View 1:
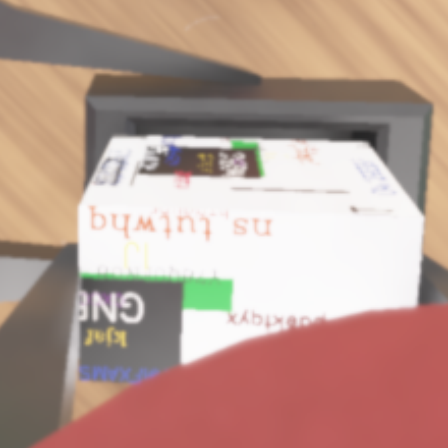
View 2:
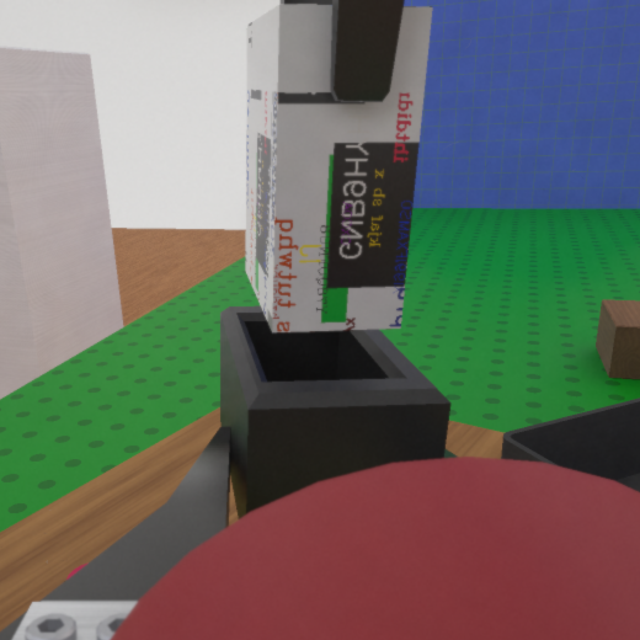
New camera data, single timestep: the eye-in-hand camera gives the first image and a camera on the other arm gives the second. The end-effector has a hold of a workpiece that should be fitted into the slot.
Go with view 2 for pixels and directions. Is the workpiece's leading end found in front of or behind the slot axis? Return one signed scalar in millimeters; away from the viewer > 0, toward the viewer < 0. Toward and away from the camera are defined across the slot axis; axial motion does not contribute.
-4.4
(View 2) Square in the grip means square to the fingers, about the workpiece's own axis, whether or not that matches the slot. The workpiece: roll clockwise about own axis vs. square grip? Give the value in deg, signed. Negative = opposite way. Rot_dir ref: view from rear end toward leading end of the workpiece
0.1
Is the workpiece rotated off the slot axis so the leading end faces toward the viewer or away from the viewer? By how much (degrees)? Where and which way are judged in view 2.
2.4° away
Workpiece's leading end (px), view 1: [236, 206]
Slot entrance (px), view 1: [254, 196]
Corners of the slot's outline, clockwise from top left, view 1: [135, 127], [379, 132], [370, 263], [132, 257]
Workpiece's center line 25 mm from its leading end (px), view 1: [239, 240]
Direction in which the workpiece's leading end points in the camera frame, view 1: [0.08, -0.21, 0.97]
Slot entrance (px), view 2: [310, 341]
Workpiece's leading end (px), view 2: [313, 296]
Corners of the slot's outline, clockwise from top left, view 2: [244, 314], [340, 312], [395, 375], [269, 378]
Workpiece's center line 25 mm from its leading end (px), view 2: [318, 186]
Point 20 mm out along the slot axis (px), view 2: [314, 260]
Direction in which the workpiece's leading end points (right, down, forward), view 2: [-0.01, 0.92, 0.39]
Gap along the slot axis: 12.4 mm
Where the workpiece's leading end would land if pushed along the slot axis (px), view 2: [310, 346]
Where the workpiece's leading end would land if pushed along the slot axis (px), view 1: [232, 191]
